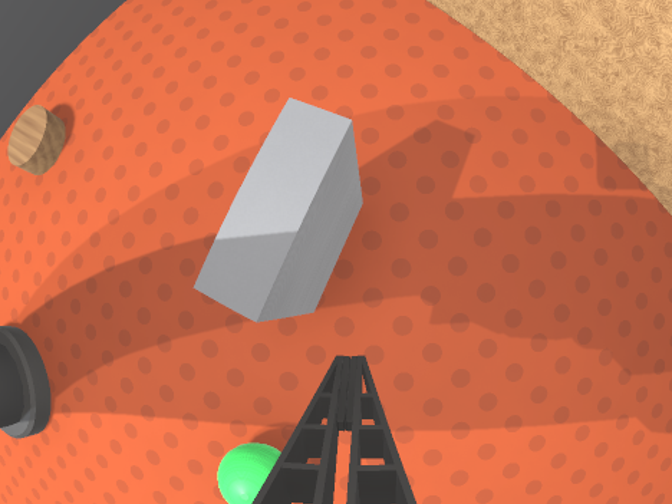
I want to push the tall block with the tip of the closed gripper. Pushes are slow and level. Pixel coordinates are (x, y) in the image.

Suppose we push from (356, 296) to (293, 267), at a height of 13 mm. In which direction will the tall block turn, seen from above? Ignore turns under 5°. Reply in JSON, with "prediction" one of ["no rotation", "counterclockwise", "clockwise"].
{"prediction": "clockwise"}
